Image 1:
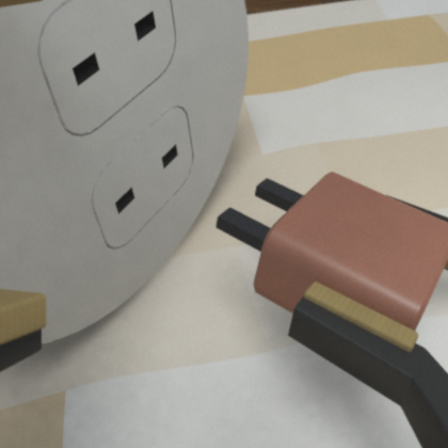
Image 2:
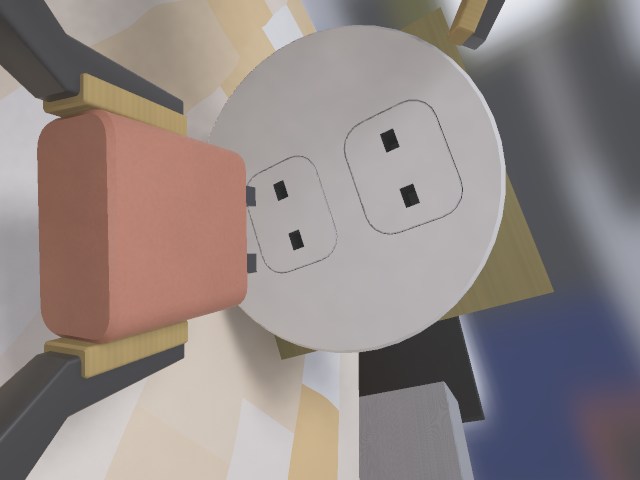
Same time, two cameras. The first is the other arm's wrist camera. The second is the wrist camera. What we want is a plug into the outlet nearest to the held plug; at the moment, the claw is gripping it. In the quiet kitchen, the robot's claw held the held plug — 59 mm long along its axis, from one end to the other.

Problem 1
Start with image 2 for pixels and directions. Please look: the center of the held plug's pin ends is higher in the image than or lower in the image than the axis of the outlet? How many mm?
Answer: 6.6 mm lower
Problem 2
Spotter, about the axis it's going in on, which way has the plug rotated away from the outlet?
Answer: Clockwise
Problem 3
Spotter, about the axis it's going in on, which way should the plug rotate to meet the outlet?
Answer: Counterclockwise
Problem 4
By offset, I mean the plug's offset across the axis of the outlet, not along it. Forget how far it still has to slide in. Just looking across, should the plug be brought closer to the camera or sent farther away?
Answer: farther away
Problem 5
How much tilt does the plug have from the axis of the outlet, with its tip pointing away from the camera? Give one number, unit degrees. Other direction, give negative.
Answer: -2
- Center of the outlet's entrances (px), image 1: [148, 177]
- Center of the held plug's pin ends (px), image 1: [241, 200]
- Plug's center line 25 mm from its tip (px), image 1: [315, 237]
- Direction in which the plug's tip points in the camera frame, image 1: [-0.84, -0.40, 0.37]
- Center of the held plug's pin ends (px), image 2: [252, 229]
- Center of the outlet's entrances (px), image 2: [288, 215]
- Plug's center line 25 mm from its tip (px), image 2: [198, 229]
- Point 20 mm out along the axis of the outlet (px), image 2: [262, 211]
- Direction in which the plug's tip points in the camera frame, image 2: [0.43, -0.02, 0.90]
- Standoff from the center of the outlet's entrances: 30.5 mm
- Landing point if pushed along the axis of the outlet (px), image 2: [293, 231]
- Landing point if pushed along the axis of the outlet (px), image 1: [162, 163]
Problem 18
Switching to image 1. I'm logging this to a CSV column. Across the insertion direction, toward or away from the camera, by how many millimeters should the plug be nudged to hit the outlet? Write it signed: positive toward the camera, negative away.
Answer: 3.9
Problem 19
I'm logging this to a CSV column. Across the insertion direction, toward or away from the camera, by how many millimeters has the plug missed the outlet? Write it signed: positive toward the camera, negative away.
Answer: -3.9
